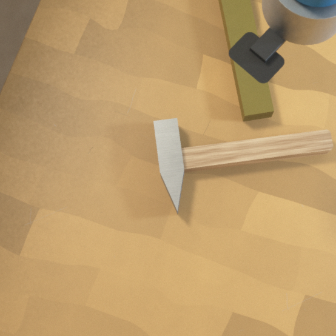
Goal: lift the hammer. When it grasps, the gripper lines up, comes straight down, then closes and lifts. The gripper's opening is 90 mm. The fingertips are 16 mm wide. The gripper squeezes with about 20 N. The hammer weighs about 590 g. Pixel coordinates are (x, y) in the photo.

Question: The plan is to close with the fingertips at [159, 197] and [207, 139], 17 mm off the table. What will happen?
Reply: It slips out of the fingers as they lift.
